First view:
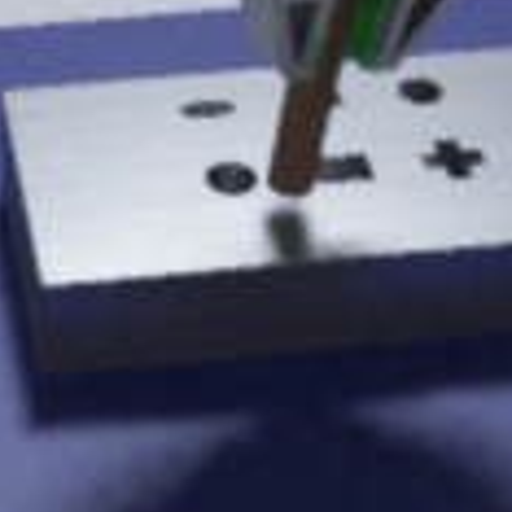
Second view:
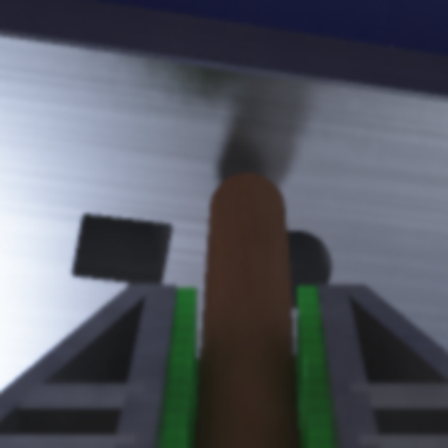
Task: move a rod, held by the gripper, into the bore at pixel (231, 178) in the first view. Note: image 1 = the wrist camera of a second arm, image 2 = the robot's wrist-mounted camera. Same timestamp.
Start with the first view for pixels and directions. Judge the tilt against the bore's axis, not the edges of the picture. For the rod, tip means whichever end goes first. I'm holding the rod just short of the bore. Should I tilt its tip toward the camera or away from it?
Away from the camera.
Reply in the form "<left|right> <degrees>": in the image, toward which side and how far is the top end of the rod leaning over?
right 5
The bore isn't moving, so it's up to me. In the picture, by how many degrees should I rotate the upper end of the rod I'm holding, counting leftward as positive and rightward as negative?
5°
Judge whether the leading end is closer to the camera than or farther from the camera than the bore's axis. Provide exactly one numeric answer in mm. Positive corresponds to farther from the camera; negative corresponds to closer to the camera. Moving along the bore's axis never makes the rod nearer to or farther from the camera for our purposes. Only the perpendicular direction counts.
-5.7
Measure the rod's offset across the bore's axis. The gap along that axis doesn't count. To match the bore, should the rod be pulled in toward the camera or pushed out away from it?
Pushed out
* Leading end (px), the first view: [289, 185]
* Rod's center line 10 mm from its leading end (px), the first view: [301, 131]
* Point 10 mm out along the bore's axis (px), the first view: [236, 131]
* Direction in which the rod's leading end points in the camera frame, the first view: [-0.09, 0.83, 0.56]
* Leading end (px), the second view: [247, 208]
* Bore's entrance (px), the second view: [291, 269]
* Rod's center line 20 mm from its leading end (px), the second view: [247, 332]
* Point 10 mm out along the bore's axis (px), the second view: [310, 318]
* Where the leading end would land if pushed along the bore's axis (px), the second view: [240, 189]
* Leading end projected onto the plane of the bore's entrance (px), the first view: [286, 207]
